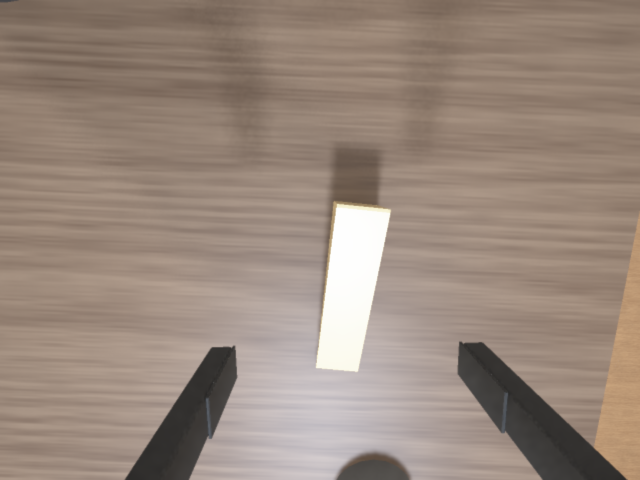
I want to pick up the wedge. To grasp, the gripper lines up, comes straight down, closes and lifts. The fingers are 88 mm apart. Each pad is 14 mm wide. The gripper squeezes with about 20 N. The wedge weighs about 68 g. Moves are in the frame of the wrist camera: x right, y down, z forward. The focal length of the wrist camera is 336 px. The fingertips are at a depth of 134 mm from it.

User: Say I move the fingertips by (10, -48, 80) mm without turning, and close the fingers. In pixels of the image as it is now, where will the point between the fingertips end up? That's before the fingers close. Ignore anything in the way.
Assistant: (352, 239)

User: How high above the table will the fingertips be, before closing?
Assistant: 15 mm

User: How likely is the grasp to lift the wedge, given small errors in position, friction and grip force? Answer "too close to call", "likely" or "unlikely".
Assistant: likely
